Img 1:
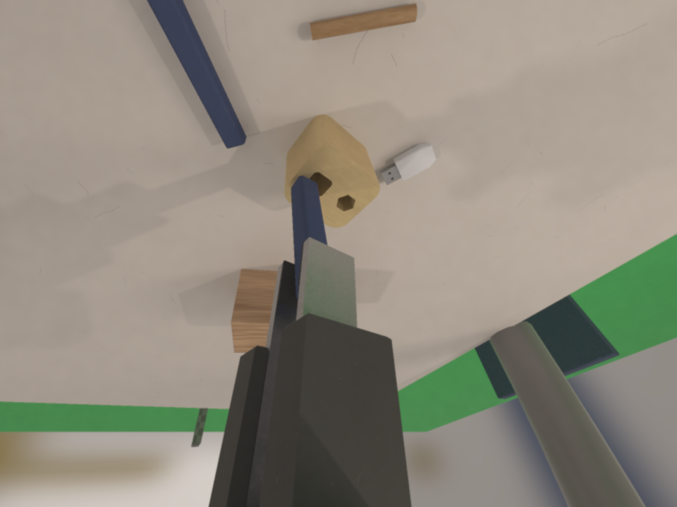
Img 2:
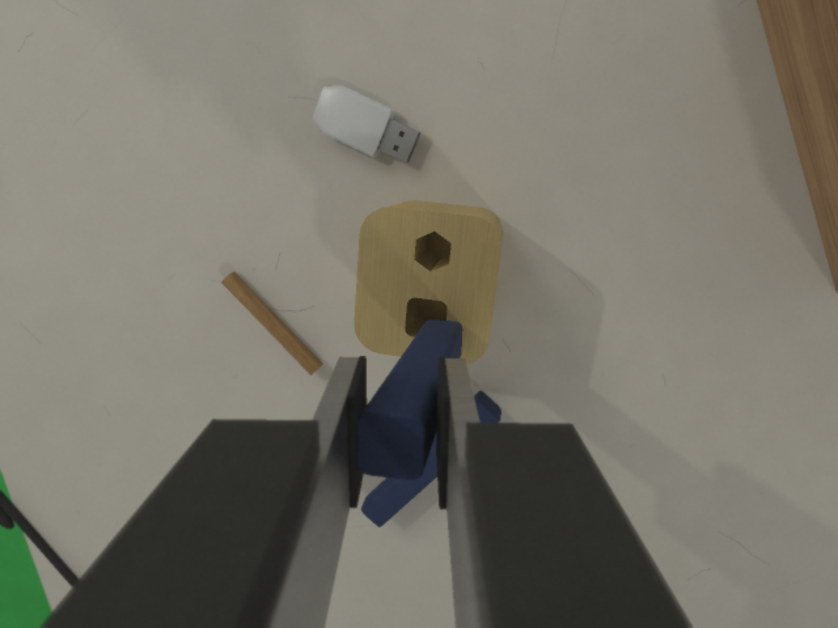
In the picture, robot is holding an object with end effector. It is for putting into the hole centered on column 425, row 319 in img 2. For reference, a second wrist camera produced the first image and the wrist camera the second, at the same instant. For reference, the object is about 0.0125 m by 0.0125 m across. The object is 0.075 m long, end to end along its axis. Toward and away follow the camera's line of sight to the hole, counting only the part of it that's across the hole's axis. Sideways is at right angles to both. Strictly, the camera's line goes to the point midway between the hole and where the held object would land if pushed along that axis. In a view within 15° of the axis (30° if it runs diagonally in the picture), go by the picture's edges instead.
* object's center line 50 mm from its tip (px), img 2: (414, 395)
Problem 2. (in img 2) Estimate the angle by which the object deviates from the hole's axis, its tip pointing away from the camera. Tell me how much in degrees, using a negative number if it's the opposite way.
2
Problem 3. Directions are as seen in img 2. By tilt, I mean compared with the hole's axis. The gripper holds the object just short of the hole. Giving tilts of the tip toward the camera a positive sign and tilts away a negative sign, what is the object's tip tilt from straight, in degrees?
-2°
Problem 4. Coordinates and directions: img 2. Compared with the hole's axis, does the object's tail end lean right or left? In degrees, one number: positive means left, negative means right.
2
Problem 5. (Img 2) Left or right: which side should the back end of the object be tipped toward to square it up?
Right
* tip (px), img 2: (442, 339)
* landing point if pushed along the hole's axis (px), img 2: (442, 338)
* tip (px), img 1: (304, 187)
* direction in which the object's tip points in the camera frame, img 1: [-0.15, -0.73, 0.67]
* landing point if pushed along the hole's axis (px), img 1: (304, 186)
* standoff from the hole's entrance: 0.5 mm
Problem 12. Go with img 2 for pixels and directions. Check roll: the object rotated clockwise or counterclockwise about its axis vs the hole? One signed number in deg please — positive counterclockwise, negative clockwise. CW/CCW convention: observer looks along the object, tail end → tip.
5
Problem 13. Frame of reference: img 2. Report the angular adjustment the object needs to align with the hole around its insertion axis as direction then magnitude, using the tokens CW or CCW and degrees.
CW 5
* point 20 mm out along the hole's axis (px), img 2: (415, 337)
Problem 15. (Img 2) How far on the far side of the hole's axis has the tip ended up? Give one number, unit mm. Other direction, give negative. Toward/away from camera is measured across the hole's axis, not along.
3.6
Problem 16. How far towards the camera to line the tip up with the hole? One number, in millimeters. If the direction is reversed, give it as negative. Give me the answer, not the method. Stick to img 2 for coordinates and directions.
3.6
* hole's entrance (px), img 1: (318, 184)
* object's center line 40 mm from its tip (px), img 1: (309, 233)
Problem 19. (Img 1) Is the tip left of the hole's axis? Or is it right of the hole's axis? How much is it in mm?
left, 8.3 mm
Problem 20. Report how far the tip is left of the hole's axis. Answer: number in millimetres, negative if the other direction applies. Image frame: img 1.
8.3
